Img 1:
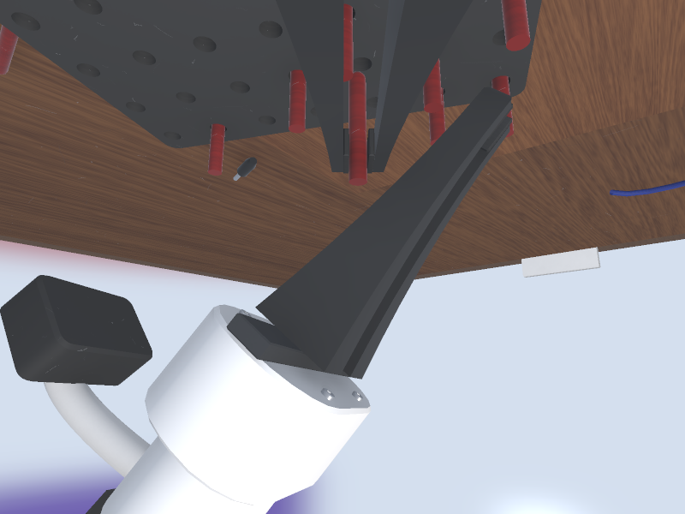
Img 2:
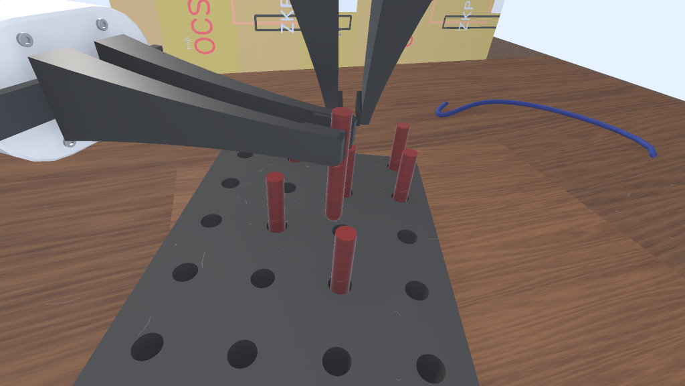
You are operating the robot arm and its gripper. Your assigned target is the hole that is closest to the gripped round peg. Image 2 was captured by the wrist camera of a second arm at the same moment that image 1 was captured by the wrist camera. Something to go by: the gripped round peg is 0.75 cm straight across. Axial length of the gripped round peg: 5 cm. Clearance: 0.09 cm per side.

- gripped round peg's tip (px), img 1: (357, 73)
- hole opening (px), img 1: (361, 64)
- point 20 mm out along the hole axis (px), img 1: (361, 104)
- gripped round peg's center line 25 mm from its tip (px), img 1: (357, 125)
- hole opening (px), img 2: (342, 231)
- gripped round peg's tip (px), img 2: (332, 218)
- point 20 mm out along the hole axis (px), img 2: (346, 196)
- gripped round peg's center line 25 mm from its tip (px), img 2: (337, 171)
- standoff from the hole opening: 7.8 mm
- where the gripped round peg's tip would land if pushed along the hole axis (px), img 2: (331, 231)
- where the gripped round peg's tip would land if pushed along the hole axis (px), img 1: (356, 57)

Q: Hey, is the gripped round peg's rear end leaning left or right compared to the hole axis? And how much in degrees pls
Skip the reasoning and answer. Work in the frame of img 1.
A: 0.0°

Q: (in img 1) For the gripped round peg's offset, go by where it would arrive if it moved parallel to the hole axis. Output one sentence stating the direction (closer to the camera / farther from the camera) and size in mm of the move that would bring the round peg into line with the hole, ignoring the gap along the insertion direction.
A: Move it 4.4 mm farther from the camera.

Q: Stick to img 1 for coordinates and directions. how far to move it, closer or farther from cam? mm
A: farther, 4.4 mm

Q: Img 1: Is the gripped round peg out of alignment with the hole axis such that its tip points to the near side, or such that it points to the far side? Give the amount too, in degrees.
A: 0.0°
